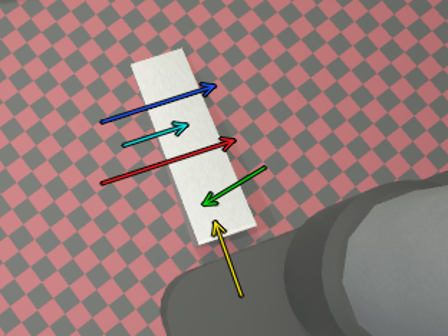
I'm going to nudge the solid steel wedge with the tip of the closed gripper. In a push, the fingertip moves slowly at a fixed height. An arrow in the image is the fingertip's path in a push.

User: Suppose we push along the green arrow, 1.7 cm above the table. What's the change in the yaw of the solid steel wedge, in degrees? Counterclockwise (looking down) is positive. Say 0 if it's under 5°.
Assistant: -23
